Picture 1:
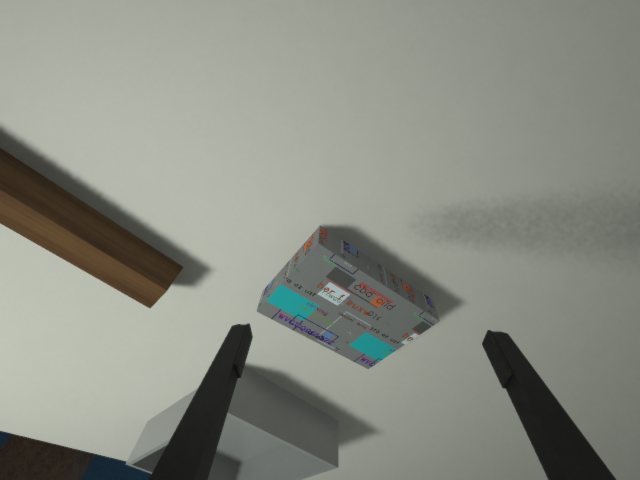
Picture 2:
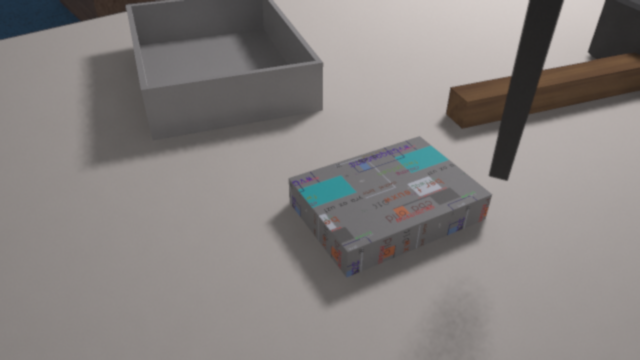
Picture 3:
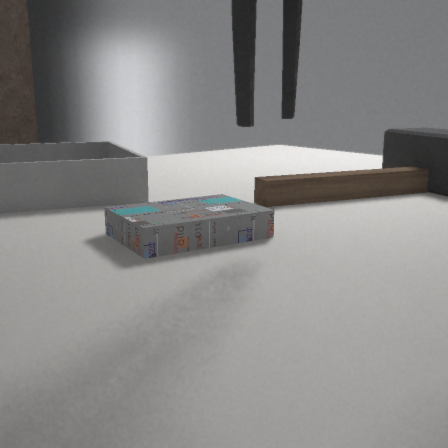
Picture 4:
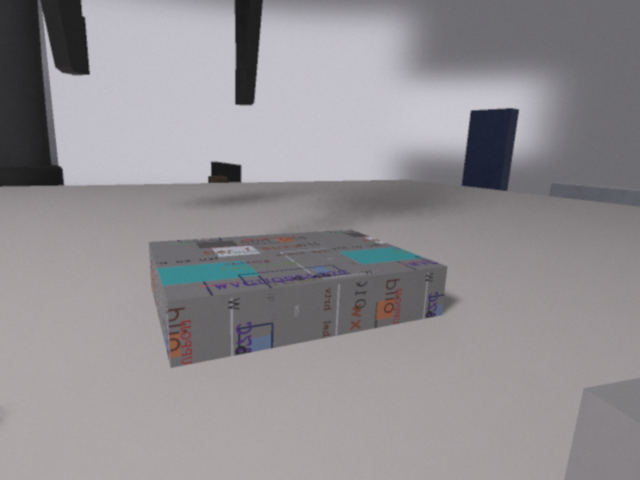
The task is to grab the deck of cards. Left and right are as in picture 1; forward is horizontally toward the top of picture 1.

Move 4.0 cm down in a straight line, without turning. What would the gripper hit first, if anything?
Nothing
